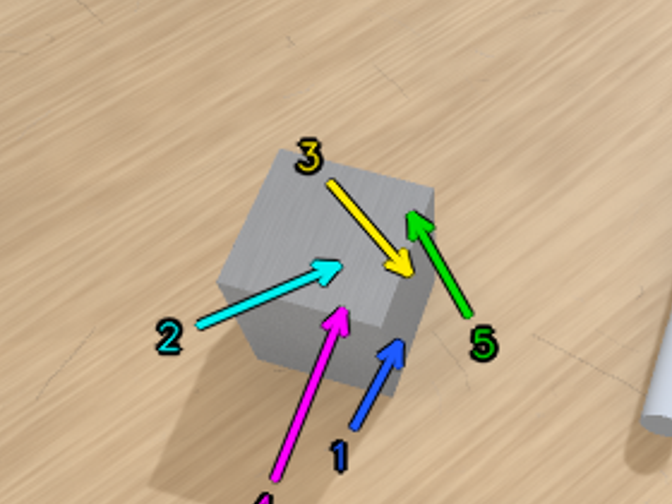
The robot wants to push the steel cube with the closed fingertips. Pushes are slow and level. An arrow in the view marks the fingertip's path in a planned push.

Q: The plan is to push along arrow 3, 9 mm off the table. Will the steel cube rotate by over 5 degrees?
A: Yes
